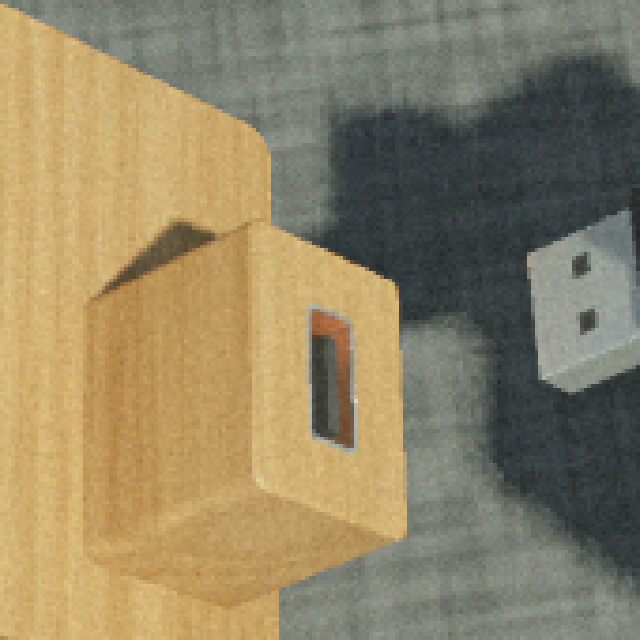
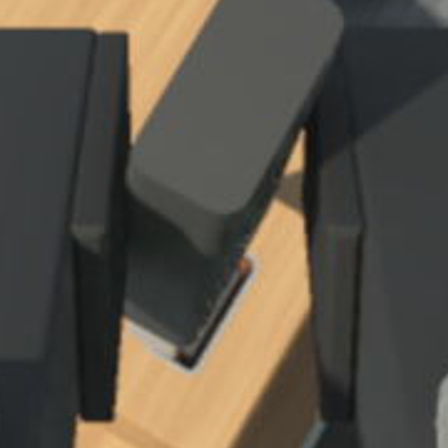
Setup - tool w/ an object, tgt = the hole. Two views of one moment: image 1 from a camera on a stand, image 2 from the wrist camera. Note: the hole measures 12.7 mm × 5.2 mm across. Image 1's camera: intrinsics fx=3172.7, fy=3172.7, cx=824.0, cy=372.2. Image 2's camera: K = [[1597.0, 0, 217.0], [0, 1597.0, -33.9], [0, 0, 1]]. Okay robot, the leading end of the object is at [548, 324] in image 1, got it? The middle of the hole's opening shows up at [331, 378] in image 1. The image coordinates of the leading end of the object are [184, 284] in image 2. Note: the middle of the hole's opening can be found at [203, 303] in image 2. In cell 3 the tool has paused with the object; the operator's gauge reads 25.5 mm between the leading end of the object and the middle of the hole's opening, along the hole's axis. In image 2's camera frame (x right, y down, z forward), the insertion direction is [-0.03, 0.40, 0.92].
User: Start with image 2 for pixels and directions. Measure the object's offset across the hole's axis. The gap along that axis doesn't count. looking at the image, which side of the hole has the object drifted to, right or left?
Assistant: left
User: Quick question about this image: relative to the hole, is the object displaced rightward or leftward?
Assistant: It's displaced leftward.
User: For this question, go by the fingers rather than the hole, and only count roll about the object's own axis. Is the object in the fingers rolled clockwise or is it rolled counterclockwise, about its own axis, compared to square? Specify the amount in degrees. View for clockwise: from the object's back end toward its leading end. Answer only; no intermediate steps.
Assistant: 28.6° clockwise
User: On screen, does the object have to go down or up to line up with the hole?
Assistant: Up
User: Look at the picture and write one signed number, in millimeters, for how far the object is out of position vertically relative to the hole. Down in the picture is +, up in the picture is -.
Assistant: +3.5 mm
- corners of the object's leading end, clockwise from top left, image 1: [524, 254], [557, 270], [571, 395], [538, 380]
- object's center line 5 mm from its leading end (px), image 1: [594, 303]
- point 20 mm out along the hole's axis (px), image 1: [497, 303]
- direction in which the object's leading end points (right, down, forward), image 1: [-0.82, 0.34, 0.46]
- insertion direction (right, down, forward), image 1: [-0.80, 0.33, 0.50]
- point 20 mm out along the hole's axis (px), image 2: [207, 257]
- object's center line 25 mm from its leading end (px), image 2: [206, 206]
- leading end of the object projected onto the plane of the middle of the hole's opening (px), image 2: [181, 339]
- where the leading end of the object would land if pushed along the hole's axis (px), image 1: [332, 419]
